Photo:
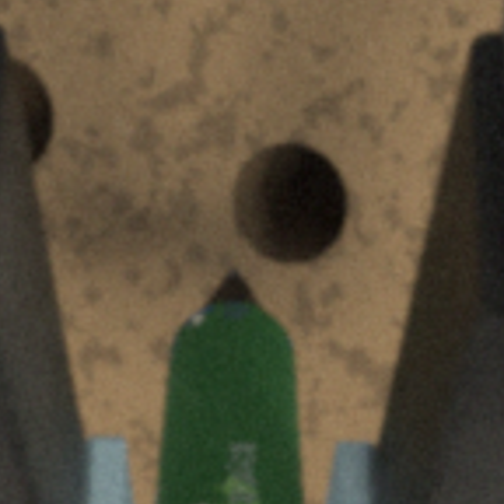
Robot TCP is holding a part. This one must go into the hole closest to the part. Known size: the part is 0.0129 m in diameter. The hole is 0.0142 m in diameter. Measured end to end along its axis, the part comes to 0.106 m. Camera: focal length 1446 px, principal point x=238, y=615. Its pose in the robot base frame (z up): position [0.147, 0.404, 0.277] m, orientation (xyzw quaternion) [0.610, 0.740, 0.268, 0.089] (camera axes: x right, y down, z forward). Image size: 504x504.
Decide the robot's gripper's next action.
Tilt the part's back end 14 deg left and 11 deg up in the image, pivoting on its leading end. Shift the part 4 mm right and 6 mm up in the image. Then guide it straight in.
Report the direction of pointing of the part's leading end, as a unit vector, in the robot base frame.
[-0.12, 0.17, -0.98]
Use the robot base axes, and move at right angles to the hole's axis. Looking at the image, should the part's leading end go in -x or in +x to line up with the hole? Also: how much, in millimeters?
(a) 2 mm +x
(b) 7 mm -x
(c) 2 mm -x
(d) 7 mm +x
b
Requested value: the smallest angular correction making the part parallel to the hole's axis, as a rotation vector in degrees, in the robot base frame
[16, -6, -3]
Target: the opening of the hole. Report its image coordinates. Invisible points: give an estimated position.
x=289, y=204
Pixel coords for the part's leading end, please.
x=234, y=273
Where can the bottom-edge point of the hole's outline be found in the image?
x=288, y=264
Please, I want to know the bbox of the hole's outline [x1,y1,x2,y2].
[232, 142, 348, 264]
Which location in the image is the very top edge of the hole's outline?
x=290, y=142
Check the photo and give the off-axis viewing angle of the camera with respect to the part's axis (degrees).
22
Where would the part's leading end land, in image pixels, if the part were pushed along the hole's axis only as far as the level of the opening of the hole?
x=255, y=256
